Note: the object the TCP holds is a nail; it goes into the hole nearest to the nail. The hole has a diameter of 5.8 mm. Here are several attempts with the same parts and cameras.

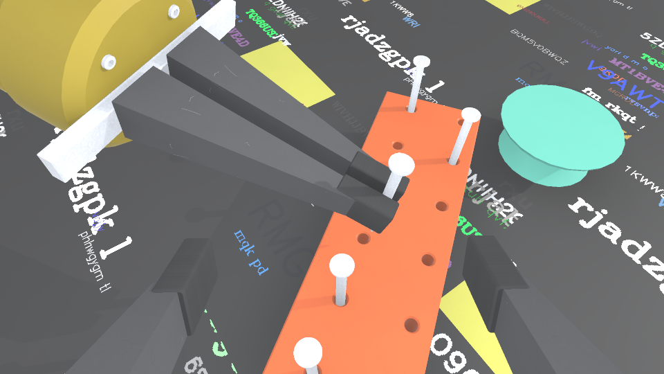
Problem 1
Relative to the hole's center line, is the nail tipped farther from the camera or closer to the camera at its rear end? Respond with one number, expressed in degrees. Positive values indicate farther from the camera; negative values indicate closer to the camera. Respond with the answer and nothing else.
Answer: -2
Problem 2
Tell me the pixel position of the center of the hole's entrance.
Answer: (363, 237)

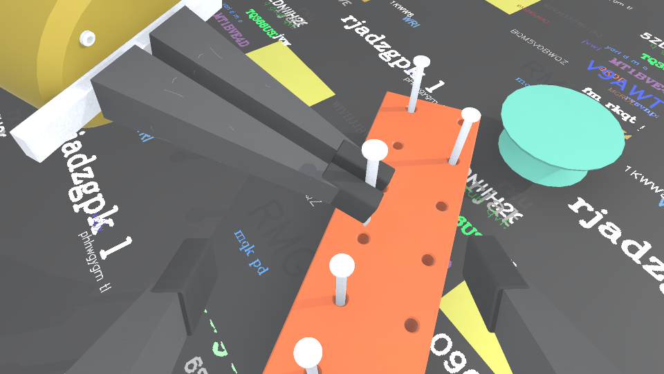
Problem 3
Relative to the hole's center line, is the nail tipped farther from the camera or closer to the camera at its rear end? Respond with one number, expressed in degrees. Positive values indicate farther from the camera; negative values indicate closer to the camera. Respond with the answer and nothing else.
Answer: 0
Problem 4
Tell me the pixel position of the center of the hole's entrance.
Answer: (363, 237)

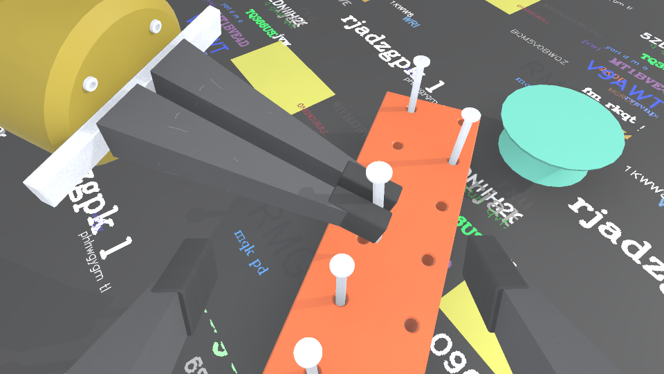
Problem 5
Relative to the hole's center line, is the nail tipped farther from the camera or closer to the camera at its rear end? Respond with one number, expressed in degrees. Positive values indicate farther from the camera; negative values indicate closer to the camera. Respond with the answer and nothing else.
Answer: -1
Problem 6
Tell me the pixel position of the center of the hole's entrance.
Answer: (363, 237)
